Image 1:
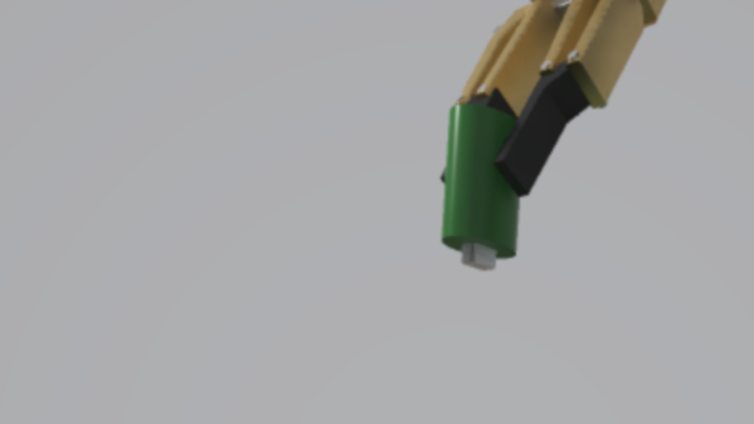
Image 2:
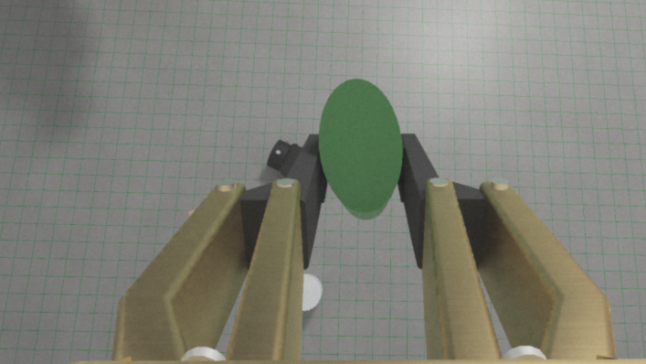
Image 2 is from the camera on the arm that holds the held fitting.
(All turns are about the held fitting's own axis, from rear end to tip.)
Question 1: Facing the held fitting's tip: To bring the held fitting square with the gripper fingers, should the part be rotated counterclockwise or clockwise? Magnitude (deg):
counterclockwise, 5 deg
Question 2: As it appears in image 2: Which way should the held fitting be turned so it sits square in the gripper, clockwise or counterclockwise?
clockwise
